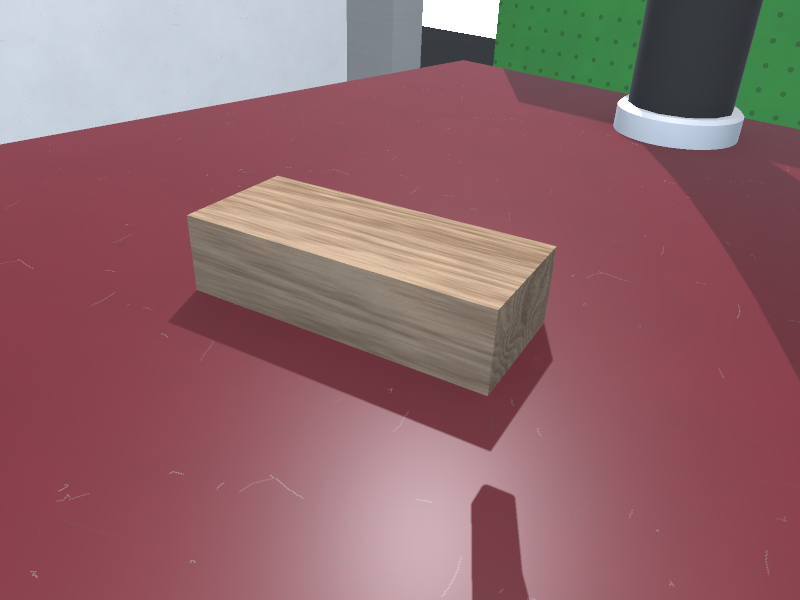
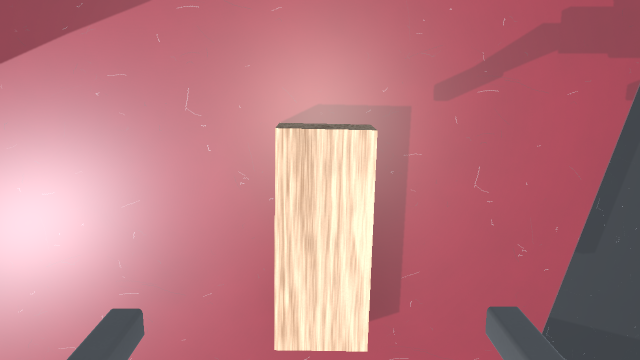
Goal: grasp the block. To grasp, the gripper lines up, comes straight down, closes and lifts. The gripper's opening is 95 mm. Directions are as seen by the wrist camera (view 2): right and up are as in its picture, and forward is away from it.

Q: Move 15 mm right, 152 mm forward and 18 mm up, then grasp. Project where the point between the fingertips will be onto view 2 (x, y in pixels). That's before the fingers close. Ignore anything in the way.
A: (343, 215)

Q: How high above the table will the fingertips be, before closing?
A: 20 mm

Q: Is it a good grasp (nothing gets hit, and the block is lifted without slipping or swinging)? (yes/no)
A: yes

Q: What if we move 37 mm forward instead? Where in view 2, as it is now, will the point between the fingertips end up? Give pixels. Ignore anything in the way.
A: (316, 290)
